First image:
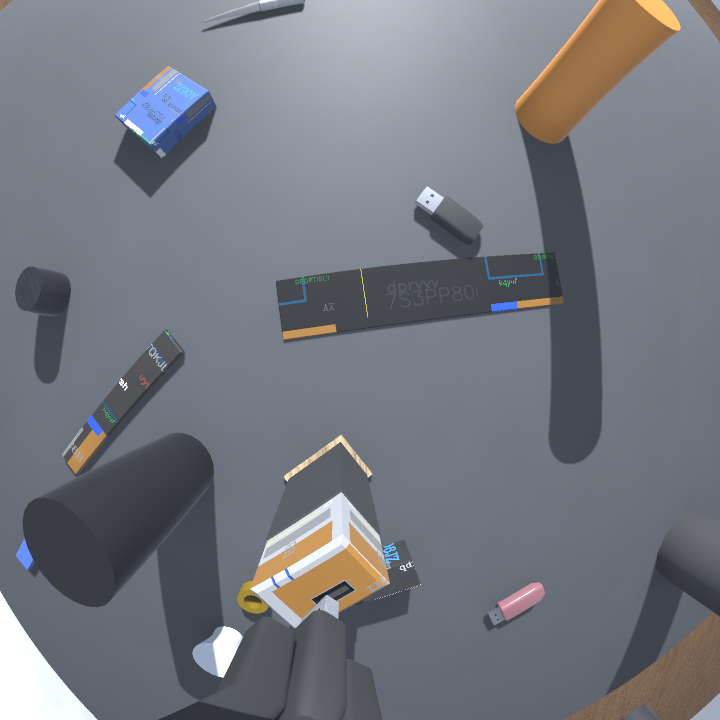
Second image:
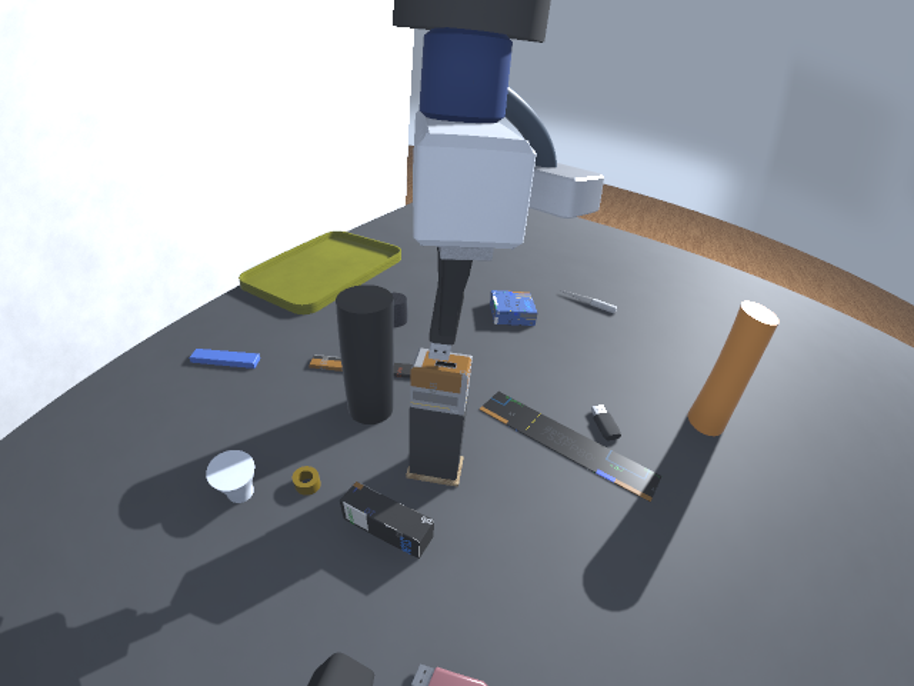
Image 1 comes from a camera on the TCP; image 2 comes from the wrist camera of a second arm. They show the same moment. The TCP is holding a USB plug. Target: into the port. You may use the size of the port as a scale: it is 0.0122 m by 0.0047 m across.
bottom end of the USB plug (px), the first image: (320, 611)
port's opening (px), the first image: (333, 595)
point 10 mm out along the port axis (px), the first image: (332, 616)
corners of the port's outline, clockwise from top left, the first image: (311, 599), (344, 580), (354, 590), (321, 608)
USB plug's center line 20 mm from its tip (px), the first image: (313, 650)
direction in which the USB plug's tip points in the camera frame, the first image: [-0.01, 0.17, 0.99]
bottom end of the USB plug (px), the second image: (438, 358)
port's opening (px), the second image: (445, 364)
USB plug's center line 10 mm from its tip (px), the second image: (441, 343)
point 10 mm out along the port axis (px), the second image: (446, 351)
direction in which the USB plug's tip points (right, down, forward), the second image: [-0.18, 0.88, 0.44]
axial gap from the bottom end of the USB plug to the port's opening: 4 mm
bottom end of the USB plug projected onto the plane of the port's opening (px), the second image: (438, 363)
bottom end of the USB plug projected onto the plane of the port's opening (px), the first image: (320, 602)

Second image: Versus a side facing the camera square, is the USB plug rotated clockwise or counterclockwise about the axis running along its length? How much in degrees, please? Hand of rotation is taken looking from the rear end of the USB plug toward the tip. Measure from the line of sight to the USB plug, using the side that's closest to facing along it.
Unclear from this view: somewhere between 1 degree counterclockwise and 29 degrees counterclockwise. I'd look again from closer, or from another side.

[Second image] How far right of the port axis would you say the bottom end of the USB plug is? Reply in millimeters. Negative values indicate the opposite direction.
-5

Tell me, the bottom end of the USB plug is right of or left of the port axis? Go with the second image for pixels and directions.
left

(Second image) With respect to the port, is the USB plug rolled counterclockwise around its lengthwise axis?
yes

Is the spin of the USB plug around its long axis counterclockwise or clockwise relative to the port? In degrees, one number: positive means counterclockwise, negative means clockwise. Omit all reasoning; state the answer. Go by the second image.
14

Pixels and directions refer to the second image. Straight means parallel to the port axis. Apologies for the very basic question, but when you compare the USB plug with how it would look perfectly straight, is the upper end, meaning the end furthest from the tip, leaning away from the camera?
Yes

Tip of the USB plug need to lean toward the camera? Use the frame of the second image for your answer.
No

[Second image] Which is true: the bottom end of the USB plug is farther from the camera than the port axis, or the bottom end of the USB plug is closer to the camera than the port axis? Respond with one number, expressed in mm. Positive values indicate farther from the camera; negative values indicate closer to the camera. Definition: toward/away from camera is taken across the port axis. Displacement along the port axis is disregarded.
0

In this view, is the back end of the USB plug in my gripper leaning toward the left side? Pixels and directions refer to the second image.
No

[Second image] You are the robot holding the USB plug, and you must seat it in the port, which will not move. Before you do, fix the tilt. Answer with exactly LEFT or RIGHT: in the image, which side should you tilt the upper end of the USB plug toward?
LEFT

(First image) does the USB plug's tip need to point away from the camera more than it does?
no
